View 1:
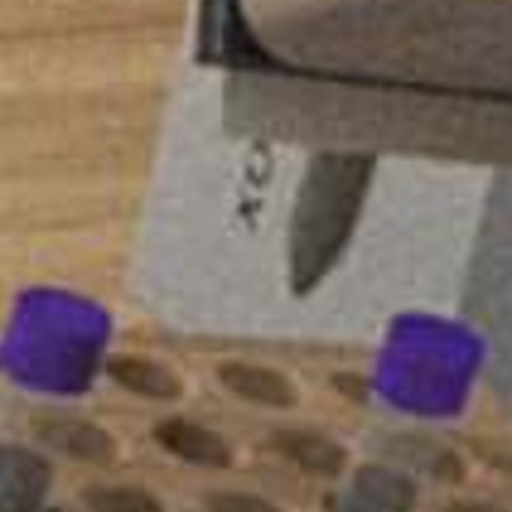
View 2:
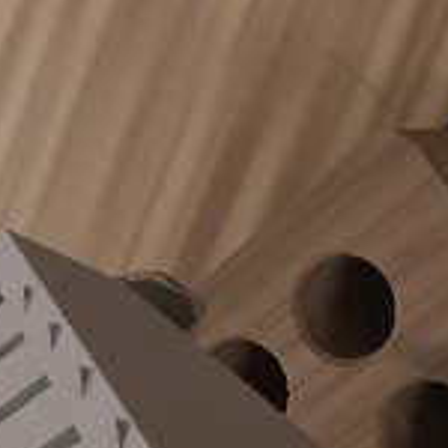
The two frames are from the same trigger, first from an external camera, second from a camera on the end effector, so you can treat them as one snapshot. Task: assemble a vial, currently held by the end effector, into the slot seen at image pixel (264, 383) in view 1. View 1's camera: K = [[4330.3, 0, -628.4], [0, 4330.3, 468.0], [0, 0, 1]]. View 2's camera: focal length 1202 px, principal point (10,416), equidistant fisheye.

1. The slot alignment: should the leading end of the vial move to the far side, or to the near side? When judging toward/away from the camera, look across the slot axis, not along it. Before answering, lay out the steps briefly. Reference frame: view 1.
View 1: leading end at (296,298), slot at (264,383)
View 2: leading end at (198,308), slot at (241,390)
Let g be the gap along the axis, d the offset away from view 1's camera, and s the offset to the right in view 1
s ≈ 0.4 mm
In view 1 it looks 10.7 mm out along the axis: 0.91 g + 0.41 d = 10.7
In view 2 it looks -9.0 mm across the axis (down is positive): -0.95 d + 0.32 s = -9.0
Solving: g = 7.4 mm, d = 9.6 mm
So: Near side
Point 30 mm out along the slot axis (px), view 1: (341,157)
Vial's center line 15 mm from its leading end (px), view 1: (333,185)
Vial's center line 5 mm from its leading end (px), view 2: (170,314)
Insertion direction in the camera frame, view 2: [0.63, -0.21, 0.75]
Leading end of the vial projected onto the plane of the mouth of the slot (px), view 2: (233,298)
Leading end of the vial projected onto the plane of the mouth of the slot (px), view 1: (278,352)
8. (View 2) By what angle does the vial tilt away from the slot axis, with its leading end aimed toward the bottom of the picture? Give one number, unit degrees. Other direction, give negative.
1
